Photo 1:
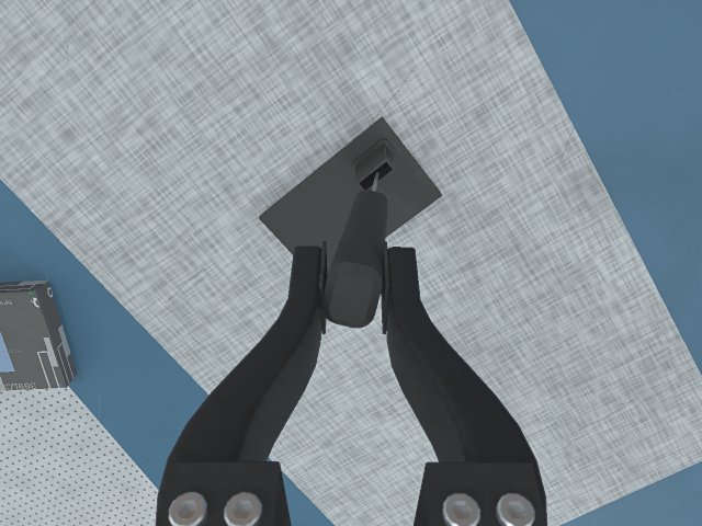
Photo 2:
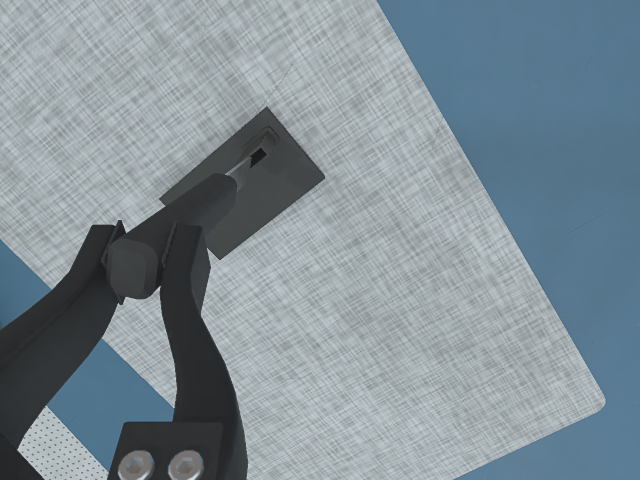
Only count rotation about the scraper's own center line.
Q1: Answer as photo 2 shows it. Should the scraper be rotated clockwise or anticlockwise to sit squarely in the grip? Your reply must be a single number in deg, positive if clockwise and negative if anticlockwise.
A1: -12
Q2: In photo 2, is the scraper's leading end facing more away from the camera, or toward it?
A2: away
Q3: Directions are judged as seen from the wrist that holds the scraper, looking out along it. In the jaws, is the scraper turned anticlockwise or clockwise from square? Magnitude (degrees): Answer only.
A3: clockwise, 12 degrees
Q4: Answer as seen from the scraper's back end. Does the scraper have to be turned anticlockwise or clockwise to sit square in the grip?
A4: anticlockwise
